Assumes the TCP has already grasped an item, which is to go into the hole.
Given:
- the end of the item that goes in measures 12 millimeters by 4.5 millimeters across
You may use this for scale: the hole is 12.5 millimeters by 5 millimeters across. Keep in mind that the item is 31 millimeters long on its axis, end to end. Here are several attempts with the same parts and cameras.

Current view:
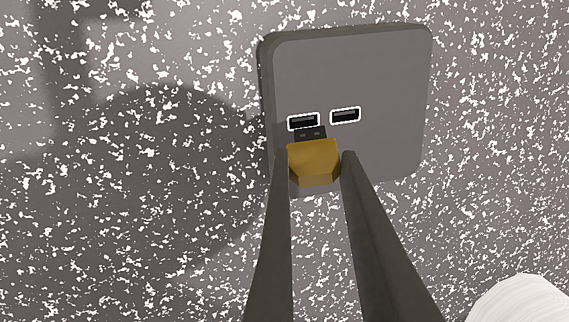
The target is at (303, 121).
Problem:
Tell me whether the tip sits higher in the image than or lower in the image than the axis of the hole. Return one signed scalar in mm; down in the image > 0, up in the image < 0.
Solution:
0.1
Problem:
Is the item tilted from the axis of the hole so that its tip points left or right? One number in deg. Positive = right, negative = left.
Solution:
15
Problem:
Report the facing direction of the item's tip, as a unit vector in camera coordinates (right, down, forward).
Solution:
[-0.01, -0.56, 0.83]

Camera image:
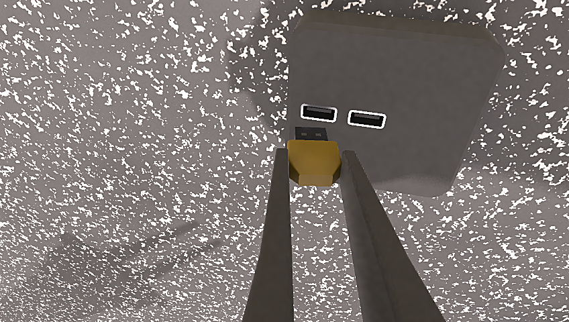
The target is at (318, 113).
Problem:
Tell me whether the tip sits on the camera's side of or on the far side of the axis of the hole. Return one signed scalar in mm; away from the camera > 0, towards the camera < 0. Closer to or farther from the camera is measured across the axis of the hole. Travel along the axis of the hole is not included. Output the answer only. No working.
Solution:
4.1
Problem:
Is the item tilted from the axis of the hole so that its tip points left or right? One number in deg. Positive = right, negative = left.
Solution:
-10
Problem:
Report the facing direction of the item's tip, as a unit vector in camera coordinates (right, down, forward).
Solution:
[-0.01, -0.56, 0.83]

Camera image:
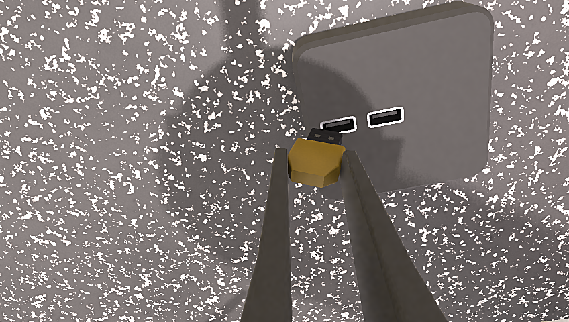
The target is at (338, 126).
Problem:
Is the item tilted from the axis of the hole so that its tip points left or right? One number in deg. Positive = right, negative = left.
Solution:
16
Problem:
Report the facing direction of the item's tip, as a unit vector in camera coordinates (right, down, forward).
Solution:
[0.29, -0.50, 0.82]

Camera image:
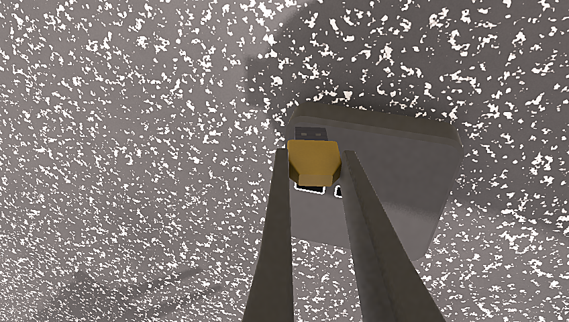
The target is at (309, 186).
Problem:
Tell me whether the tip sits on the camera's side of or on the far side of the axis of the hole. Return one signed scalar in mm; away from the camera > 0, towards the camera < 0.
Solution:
-34.1
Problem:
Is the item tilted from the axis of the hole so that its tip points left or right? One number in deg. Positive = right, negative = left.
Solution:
-13
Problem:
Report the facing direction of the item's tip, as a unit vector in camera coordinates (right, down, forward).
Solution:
[-0.01, -0.56, 0.83]

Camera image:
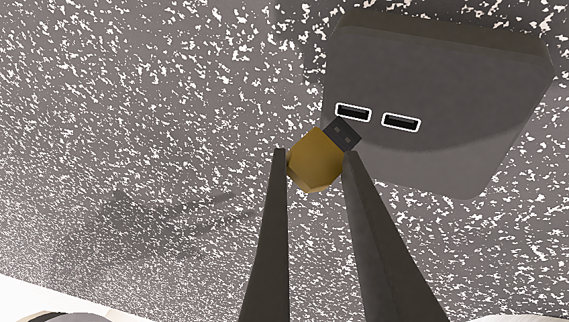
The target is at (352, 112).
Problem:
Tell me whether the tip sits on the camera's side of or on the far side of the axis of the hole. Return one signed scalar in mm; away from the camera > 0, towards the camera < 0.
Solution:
-3.1
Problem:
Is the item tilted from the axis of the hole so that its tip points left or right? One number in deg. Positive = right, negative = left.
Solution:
20
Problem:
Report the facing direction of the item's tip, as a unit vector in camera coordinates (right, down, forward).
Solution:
[0.62, -0.57, 0.53]
